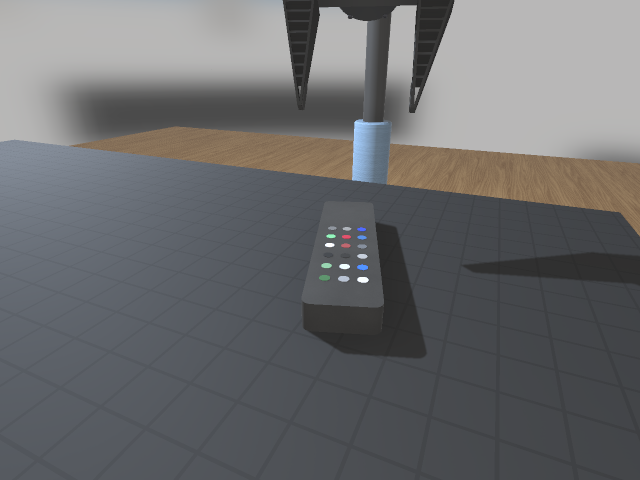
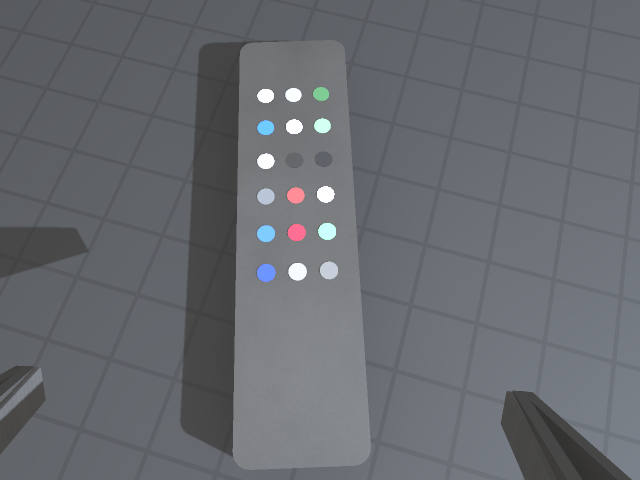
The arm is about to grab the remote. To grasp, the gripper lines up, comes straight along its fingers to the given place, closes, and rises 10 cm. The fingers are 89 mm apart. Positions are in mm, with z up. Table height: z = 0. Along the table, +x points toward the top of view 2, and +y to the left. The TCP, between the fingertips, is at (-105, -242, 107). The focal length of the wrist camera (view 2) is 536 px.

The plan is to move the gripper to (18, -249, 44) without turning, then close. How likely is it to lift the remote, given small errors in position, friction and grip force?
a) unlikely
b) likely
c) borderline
a
